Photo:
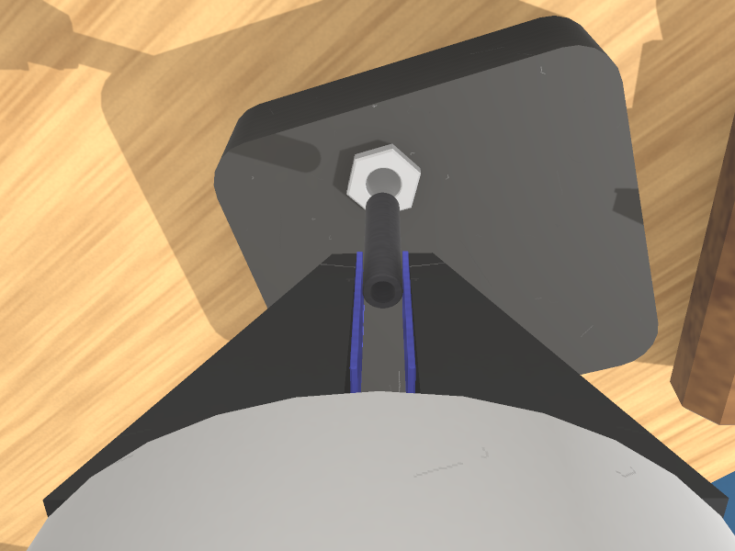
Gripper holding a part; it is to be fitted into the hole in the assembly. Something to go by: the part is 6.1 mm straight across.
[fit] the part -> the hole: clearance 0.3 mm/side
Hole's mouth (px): (383, 184)
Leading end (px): (382, 207)
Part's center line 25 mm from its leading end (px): (382, 281)
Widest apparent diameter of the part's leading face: 34 px
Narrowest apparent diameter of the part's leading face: 30 px
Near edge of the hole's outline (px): (383, 168)
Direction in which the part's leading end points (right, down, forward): [0.02, -0.52, 0.85]
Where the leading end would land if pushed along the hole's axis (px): (382, 185)
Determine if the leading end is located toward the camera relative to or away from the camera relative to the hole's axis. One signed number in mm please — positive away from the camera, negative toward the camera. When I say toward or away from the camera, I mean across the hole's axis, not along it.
0
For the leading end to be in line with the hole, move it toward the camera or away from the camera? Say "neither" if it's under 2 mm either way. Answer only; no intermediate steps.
neither
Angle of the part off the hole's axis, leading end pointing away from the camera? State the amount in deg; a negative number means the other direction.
0
